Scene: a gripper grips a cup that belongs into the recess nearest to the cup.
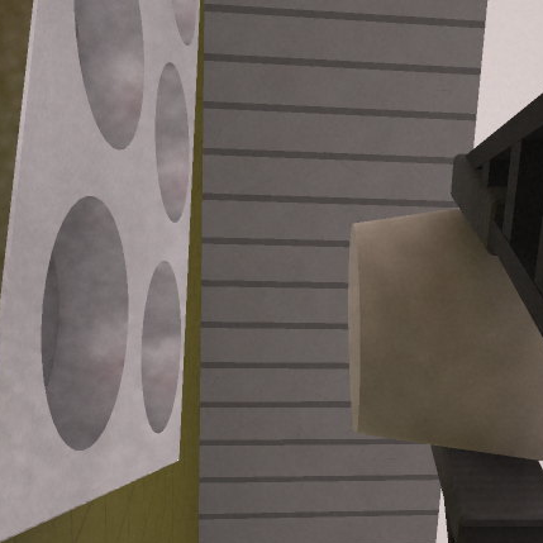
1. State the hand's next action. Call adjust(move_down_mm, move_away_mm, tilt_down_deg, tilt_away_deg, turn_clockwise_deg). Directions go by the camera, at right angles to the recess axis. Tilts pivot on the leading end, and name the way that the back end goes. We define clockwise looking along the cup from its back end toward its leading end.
adjust(-1.0, 1.7, 0, 0, 0)
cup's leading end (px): [353, 326]
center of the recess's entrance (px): [93, 320]
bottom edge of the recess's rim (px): [87, 448]
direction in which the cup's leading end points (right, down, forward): [-1.00, 0.00, 0.00]
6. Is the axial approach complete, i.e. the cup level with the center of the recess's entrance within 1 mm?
no
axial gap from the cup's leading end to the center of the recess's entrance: 46.2 mm
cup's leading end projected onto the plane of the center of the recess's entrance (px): [89, 326]
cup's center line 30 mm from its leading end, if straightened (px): [524, 326]
